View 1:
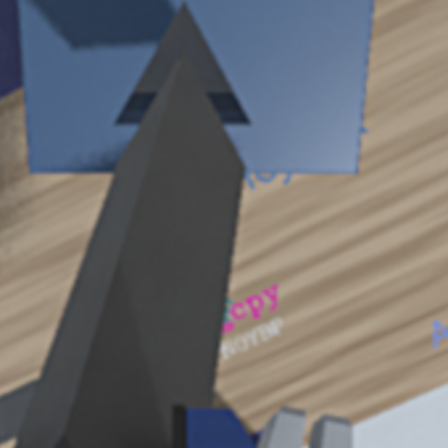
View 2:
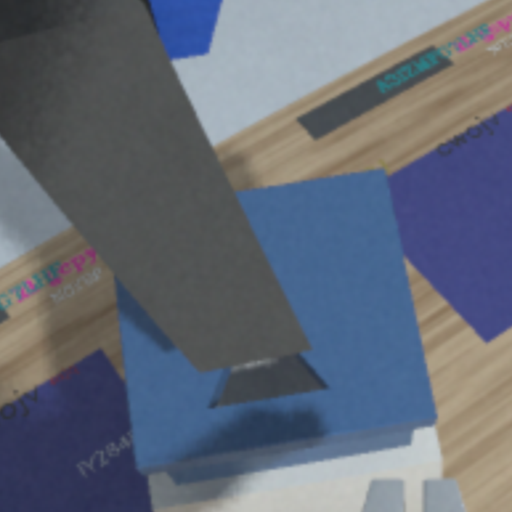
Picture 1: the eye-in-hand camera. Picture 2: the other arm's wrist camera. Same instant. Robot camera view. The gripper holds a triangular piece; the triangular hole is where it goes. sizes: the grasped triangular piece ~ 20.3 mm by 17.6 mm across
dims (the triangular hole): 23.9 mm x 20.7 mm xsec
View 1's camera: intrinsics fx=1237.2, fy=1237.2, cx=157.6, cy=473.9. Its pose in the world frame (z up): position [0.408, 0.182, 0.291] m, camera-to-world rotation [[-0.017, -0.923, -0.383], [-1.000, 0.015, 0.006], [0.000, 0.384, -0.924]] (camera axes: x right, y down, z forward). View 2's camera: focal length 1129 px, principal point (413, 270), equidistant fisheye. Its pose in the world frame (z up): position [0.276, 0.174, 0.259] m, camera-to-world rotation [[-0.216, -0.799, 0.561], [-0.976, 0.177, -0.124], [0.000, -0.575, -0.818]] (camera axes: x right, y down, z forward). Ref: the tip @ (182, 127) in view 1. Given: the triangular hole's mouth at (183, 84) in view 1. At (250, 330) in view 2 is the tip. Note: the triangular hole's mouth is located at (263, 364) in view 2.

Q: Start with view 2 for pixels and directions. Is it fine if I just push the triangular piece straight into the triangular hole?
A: Not yet. Swing the triangular piece's back end 6° to the right, pivoting on its tip. Then guide it straight in.
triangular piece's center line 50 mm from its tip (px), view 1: (143, 271)
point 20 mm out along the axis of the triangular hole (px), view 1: (185, 126)
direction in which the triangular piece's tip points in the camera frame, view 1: [0.11, -0.58, 0.81]
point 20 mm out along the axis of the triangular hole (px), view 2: (253, 330)
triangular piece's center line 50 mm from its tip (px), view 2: (177, 214)
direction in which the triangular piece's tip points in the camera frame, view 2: [0.06, 0.36, 0.93]
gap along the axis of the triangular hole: 20 mm
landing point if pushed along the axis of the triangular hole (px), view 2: (260, 365)
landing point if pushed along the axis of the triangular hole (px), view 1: (180, 84)
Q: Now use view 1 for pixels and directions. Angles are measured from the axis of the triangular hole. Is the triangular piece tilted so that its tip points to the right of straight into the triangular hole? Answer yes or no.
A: yes
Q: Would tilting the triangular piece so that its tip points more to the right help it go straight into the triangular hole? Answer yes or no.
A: no
